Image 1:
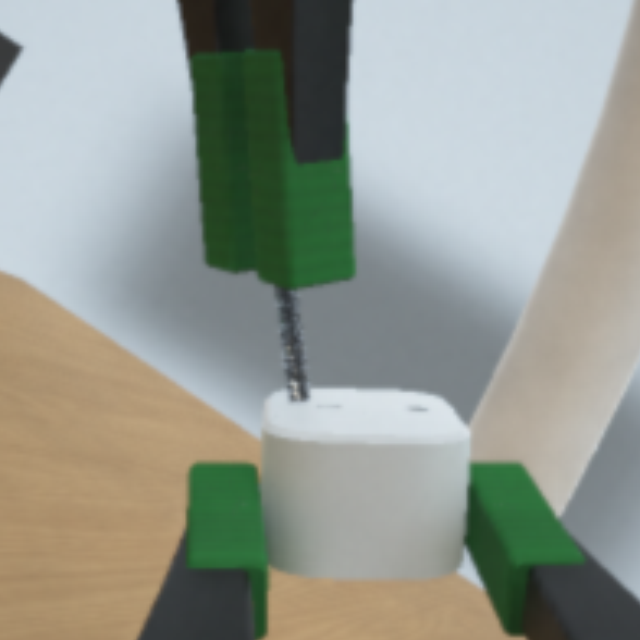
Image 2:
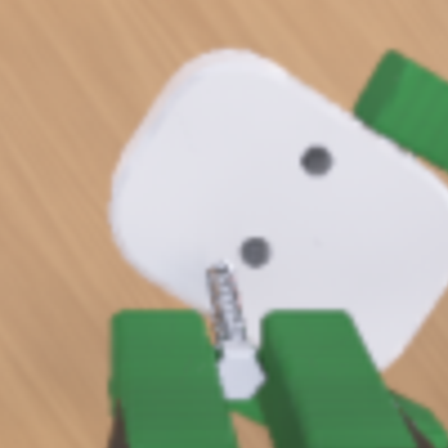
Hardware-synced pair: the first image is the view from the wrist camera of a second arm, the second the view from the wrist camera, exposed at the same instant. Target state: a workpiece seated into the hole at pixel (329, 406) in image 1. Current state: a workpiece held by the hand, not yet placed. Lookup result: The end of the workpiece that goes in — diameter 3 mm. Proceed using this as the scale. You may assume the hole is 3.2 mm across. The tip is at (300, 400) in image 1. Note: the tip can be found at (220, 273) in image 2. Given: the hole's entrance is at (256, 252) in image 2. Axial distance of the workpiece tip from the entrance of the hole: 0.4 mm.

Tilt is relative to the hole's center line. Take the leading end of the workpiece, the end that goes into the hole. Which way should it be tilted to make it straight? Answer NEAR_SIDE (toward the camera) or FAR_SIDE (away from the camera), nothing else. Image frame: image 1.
NEAR_SIDE
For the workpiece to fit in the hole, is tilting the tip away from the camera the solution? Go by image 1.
No
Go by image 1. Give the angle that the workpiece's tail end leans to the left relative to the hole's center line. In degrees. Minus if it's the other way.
+9
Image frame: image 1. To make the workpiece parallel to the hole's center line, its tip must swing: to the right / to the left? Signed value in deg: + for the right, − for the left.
-9
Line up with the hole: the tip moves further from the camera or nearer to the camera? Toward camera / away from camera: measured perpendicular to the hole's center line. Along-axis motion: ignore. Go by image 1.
Nearer
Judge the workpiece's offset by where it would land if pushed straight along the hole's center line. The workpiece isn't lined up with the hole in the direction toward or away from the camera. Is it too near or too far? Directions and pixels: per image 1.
Too far
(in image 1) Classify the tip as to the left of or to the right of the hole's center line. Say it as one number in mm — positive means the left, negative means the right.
+3.7
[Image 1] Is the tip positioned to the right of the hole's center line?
No
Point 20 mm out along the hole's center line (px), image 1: (335, 245)
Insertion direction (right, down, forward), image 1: [-0.03, 0.98, 0.21]
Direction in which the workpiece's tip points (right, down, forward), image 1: [0.12, 0.93, 0.34]
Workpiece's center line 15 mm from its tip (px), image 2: (231, 340)
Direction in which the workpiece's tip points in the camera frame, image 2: [-0.07, -0.42, 0.91]
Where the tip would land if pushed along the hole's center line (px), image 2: (220, 273)
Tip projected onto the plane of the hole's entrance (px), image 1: (299, 403)
